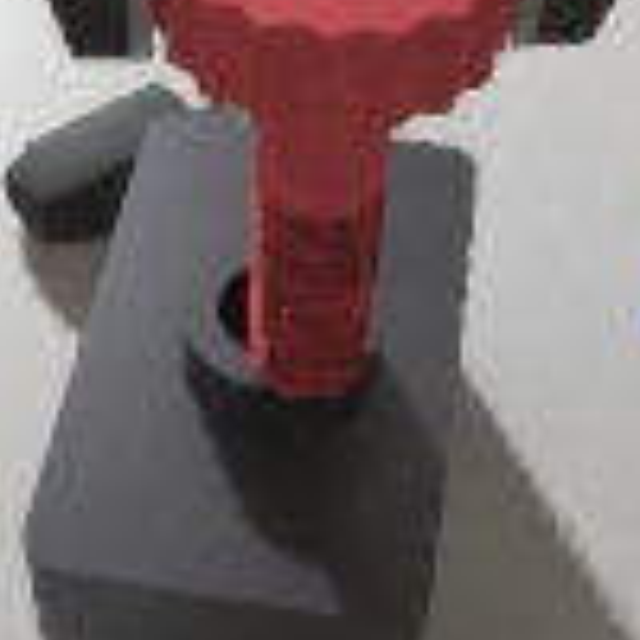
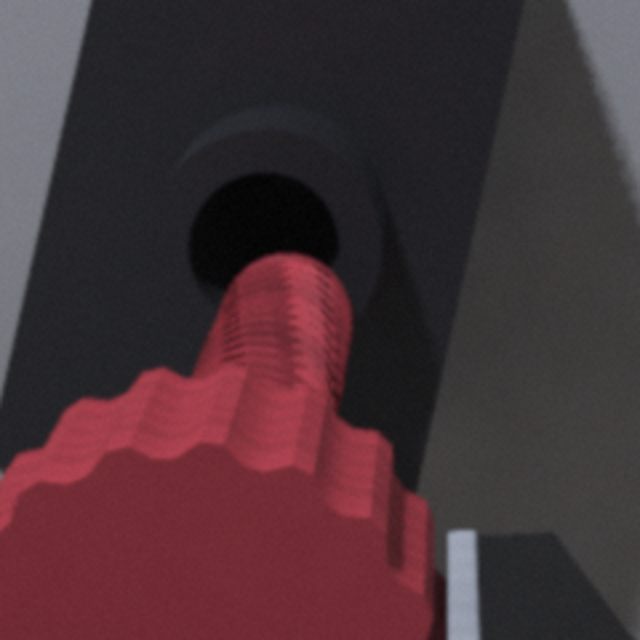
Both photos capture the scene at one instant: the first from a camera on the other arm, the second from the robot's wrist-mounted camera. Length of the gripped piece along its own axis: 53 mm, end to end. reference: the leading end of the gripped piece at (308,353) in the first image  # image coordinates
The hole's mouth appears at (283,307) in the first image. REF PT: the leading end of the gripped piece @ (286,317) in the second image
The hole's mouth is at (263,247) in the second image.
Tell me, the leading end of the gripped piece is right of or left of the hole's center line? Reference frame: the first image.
Right
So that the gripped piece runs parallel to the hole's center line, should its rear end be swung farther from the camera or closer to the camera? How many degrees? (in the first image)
0°
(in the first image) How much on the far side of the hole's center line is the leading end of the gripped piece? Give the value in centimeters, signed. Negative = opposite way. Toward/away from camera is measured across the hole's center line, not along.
-0.59
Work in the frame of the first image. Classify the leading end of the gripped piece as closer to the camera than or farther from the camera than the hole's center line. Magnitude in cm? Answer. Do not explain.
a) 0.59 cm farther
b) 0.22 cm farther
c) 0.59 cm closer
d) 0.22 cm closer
c
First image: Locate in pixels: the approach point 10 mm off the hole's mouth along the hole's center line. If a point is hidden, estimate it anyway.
(286,241)
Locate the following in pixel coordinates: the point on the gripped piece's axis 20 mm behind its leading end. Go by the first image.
(318,214)
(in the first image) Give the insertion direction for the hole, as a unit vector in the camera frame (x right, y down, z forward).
[0.01, 0.67, 0.74]
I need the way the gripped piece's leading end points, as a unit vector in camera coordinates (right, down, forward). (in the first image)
[0.01, 0.67, 0.74]
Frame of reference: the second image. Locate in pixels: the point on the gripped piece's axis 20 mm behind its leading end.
(257,423)
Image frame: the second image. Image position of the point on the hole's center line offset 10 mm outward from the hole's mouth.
(248,289)
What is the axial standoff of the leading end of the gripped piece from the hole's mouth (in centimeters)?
0.02
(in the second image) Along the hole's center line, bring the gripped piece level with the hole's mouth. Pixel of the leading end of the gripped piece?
(287,317)
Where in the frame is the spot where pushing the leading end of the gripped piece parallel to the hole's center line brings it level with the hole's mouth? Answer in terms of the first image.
(308,354)
